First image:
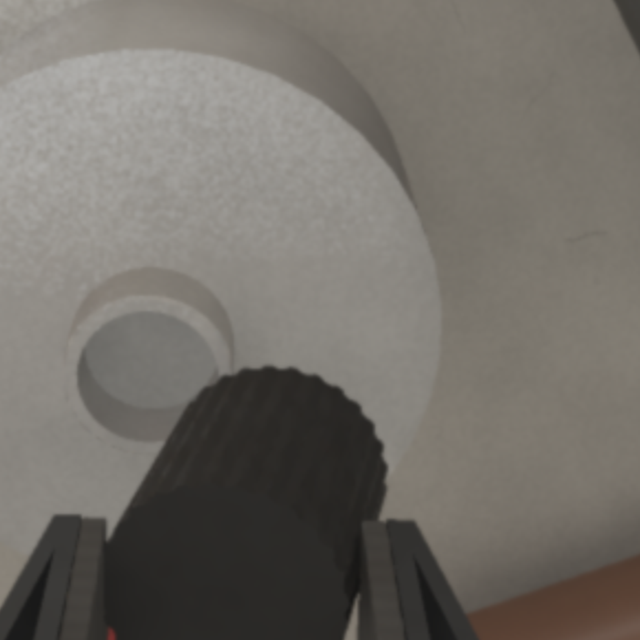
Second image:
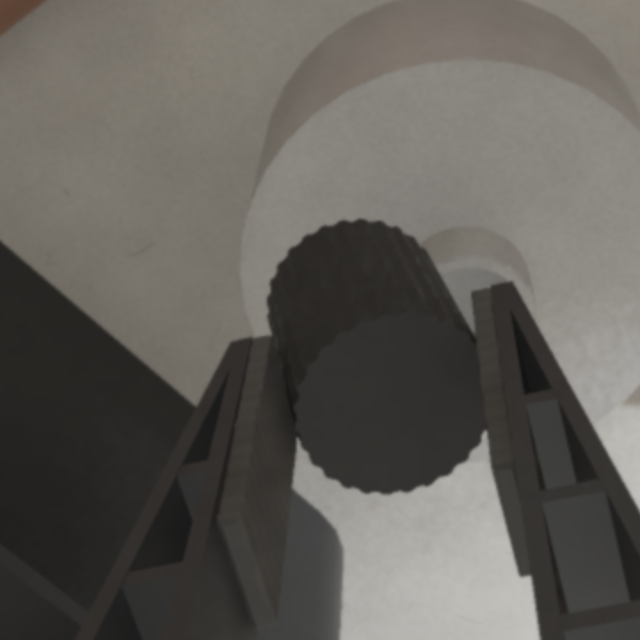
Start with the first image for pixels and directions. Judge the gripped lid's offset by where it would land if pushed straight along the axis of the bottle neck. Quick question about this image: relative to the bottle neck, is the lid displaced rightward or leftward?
It's displaced rightward.

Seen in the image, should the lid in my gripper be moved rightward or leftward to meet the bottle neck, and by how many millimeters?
Leftward, 14 mm

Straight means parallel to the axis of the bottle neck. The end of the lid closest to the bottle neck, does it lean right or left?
It leans right.

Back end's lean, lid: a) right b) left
b

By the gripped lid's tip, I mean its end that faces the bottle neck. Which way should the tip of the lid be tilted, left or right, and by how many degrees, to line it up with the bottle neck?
Left, 11.6 degrees

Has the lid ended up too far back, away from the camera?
Yes
